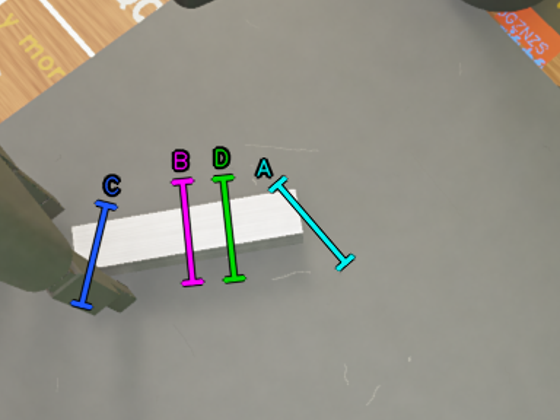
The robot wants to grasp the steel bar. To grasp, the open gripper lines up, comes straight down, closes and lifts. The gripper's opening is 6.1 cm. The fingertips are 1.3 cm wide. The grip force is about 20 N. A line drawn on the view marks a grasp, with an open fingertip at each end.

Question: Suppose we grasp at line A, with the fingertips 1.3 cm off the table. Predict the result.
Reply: A finger catches its edge, and pushes it aside.
